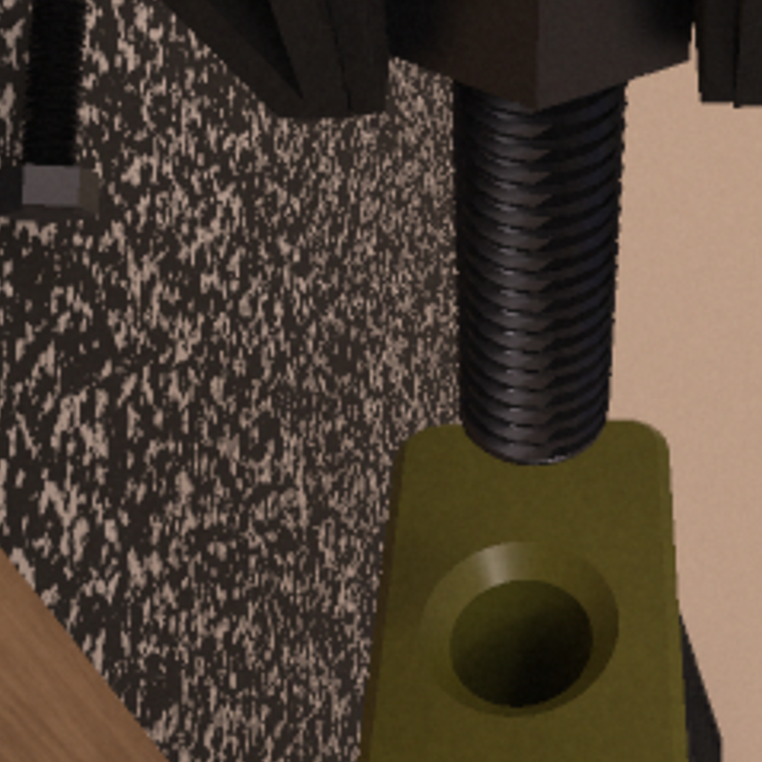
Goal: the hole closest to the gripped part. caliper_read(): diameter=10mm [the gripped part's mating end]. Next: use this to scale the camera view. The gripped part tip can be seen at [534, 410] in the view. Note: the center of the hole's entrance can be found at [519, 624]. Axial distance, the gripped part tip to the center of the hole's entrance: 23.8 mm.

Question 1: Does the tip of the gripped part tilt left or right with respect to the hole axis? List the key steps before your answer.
Tip at [534, 410]
30 mm back along its center line: [540, 30]
If it were straight, that would be at [506, 30]
The difference has a component of 33.8 px right
At about 18.39 px/mm, that's 33.8 / 18.39 = 1.8 mm
Its tail end leans asin(1.8 / 30) = 3° that way, so its tip points left
So: Left
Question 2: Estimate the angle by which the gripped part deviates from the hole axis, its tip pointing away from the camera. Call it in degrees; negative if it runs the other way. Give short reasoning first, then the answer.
If it were straight, the gripped part would be seen about 42° from end-on
It's seen about 42° from end-on
Its tail end leans 42 - 42 = 0°
So: 0
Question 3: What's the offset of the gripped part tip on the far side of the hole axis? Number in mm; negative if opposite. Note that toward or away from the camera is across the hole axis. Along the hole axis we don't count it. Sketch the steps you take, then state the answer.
Tip at [534, 410], hole at [519, 624]
Gap along the axis ≈ 23.8 mm
Pushed straight in, it lands at [551, 633]
Its miss has a component of 12.5 px closer to the camera
Scale that way ≈ 11.9 px/mm
Offset = 12.5 / 11.9 = 1.1 mm
So: -1.1
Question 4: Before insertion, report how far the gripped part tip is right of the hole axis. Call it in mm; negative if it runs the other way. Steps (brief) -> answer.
Tip at [534, 410], hole at [519, 624]
Gap along the axis ≈ 23.8 mm
Pushed straight in, it lands at [551, 633]
Its miss has a component of 30.8 px right
Scale that way ≈ 13.62 px/mm
Offset = 30.8 / 13.62 = 2.3 mm
So: 2.3
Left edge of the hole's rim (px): [447, 633]
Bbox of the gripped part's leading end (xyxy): [460, 356, 607, 468]
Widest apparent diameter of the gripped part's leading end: 147 px
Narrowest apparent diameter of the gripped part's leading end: 112 px
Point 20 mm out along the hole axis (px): [502, 440]
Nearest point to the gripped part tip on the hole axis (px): [499, 401]
